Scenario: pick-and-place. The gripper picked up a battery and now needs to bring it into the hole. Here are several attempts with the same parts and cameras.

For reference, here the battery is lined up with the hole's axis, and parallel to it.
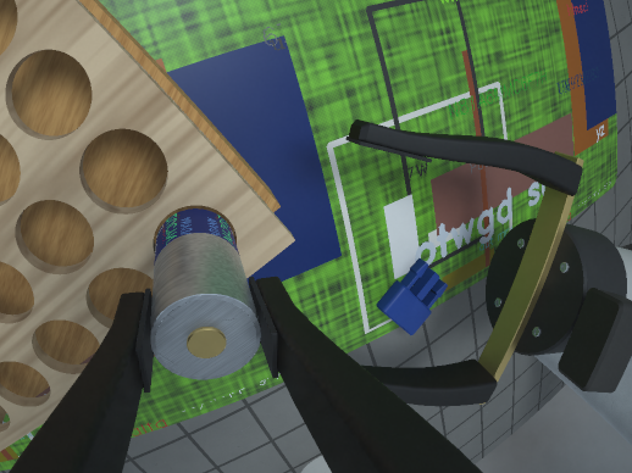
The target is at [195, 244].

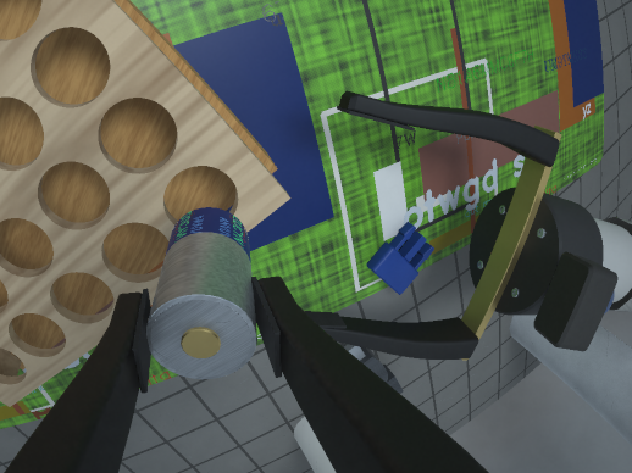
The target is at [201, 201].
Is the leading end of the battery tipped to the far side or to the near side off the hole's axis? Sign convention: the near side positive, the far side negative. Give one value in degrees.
-5

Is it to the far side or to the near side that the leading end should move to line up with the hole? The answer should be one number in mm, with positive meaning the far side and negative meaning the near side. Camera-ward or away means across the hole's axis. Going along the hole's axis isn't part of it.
-5.2

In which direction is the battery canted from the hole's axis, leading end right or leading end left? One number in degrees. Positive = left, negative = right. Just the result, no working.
-7
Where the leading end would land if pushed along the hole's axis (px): [204, 213]
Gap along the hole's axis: 22.1 mm

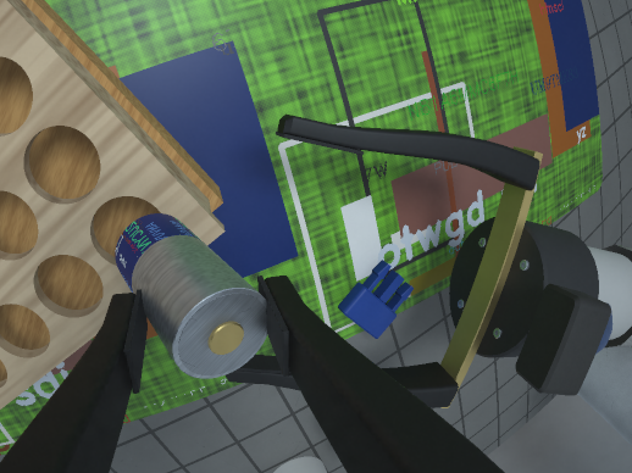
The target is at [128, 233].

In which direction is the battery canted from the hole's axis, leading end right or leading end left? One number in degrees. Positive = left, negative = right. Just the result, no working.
22
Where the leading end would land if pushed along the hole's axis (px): [155, 234]
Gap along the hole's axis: 12.9 mm

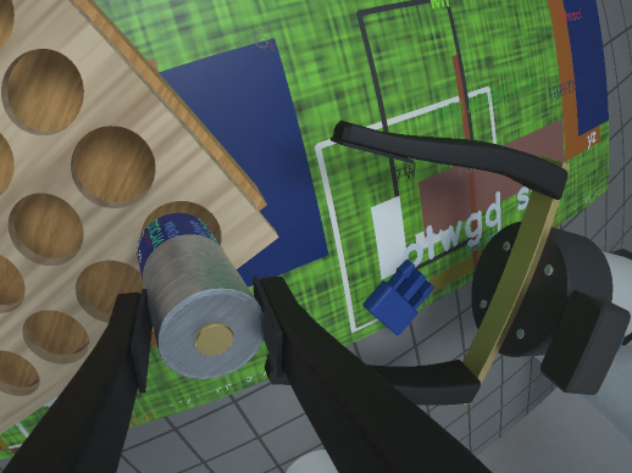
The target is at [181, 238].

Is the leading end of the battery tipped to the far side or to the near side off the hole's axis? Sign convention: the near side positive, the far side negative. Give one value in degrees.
-2

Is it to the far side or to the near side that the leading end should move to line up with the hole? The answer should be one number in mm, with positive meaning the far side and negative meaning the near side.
-1.0

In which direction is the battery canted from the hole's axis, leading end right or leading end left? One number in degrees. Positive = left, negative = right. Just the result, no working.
9
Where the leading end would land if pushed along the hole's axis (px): [175, 241]
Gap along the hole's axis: 5.9 mm

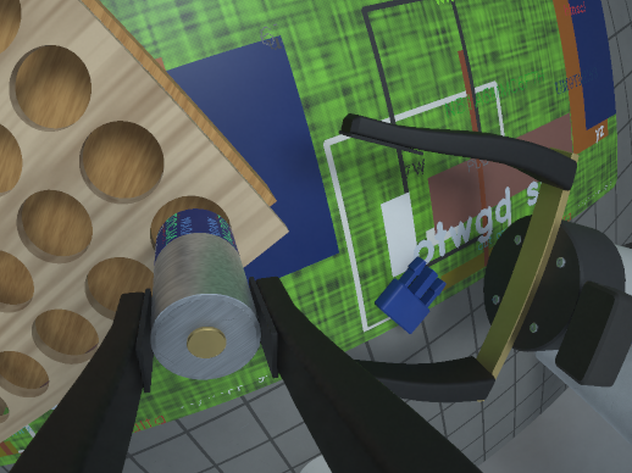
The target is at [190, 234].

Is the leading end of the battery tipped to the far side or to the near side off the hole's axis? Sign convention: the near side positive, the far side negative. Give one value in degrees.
1

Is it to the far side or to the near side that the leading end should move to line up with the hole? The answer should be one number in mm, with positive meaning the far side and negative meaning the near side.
-1.6

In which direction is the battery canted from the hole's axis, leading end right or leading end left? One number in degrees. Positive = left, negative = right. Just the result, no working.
1
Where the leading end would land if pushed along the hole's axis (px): [194, 238]
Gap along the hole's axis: 5.0 mm

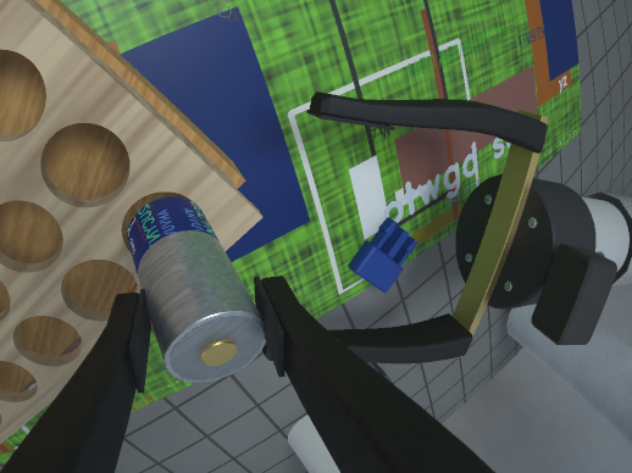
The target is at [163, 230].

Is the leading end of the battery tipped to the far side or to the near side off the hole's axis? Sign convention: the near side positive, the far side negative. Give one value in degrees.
7

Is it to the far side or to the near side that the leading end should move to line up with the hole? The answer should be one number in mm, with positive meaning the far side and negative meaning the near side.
1.8

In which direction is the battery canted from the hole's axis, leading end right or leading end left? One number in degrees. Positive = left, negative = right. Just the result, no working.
7
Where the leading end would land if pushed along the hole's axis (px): [165, 224]
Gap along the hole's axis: 4.3 mm

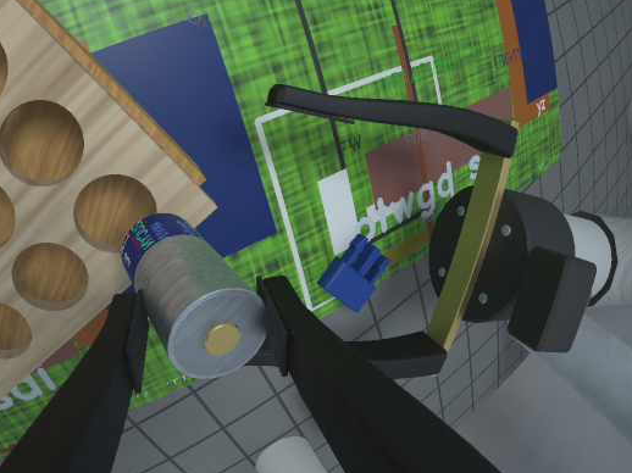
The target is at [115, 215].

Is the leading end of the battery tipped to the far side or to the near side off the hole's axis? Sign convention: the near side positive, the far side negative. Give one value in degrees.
0

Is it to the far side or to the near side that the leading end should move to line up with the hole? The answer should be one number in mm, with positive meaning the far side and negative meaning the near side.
-11.6

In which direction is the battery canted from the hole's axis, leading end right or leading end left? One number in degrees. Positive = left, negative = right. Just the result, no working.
11
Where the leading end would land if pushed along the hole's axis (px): [158, 242]
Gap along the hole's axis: 5.8 mm

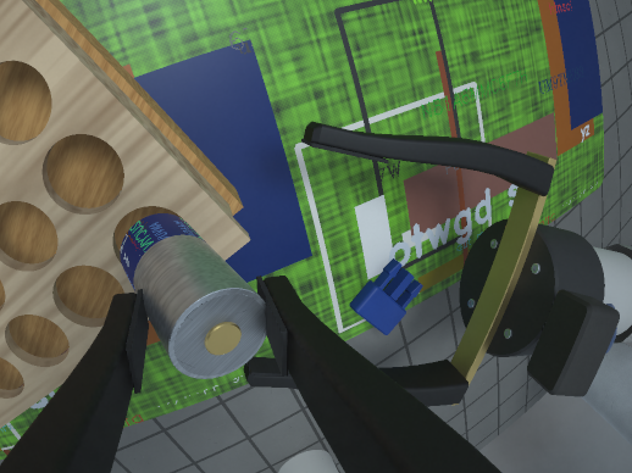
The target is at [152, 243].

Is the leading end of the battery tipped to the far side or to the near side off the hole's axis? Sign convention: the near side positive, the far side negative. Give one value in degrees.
-3

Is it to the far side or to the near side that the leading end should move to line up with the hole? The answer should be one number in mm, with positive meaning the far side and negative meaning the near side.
1.8

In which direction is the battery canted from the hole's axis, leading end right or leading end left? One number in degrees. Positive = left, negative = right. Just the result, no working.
18
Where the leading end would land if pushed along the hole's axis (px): [159, 239]
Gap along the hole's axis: 8.1 mm
